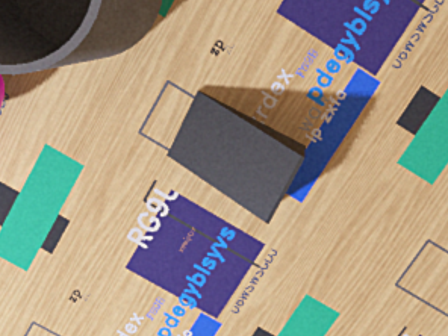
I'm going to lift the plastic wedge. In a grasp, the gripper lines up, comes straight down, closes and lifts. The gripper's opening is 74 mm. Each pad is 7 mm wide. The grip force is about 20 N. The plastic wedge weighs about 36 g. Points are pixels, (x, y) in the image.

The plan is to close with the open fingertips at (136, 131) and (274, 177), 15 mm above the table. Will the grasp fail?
Yes
